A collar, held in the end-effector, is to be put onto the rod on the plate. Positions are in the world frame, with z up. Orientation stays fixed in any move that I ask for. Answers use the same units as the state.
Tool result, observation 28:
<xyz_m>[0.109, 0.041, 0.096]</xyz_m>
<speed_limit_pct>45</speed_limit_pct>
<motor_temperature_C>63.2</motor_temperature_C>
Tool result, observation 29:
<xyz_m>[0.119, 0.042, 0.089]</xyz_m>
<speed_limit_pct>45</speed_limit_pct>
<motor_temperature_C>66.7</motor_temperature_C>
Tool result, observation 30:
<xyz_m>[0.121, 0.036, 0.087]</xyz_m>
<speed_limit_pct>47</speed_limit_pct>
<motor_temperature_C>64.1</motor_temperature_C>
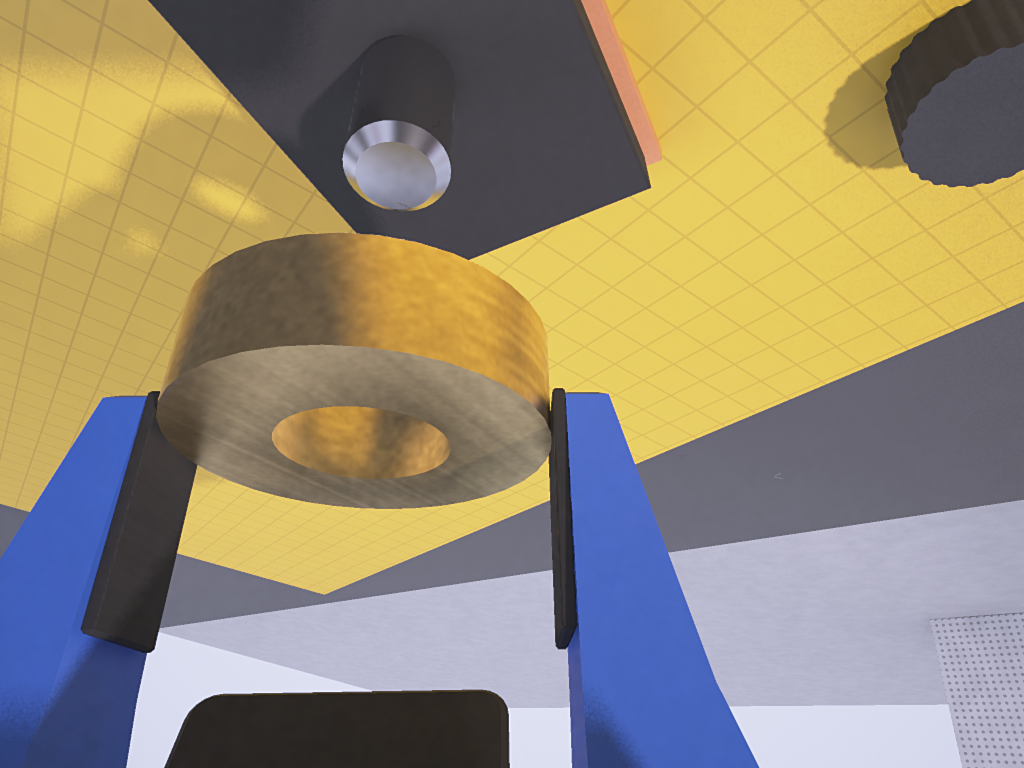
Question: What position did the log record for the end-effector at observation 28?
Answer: [0.109, 0.041, 0.096]
